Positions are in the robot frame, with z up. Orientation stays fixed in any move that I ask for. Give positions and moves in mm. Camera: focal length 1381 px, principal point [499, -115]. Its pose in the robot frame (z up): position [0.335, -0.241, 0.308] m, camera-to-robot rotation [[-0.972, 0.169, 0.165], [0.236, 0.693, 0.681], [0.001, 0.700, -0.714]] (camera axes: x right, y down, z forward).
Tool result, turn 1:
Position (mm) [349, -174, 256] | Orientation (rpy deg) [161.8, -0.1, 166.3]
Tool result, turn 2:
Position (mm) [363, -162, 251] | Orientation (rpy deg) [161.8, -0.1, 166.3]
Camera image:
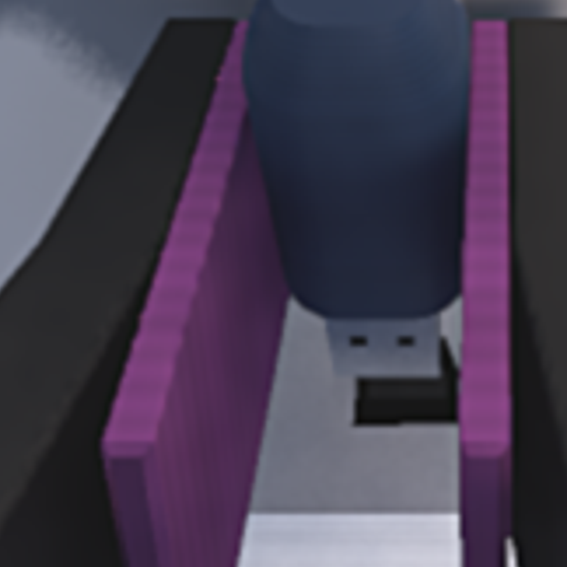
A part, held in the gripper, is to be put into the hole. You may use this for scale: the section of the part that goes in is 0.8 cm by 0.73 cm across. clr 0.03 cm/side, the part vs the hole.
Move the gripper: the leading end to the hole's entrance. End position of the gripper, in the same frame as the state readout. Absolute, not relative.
[364, -154, 251]
